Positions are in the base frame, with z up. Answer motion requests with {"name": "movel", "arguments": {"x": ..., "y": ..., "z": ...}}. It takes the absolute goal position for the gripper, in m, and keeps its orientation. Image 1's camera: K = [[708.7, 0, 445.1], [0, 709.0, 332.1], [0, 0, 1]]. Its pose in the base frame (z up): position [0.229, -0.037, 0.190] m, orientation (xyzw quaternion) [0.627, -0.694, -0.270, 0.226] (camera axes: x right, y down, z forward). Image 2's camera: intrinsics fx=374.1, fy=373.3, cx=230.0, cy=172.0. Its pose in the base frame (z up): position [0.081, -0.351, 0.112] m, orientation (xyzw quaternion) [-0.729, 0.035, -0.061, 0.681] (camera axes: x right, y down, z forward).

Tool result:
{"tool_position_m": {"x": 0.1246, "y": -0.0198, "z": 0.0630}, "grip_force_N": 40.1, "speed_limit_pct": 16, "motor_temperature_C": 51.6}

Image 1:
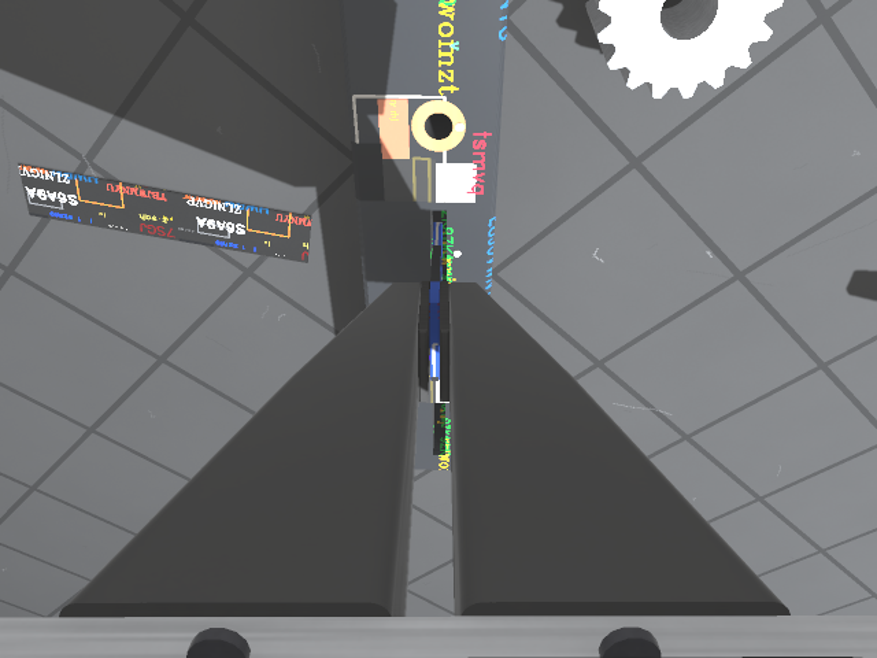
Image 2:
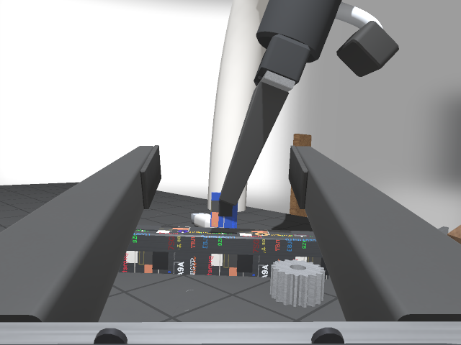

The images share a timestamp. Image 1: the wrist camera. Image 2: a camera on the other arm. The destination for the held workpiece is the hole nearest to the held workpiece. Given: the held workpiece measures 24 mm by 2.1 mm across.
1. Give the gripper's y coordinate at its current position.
-0.0198 m
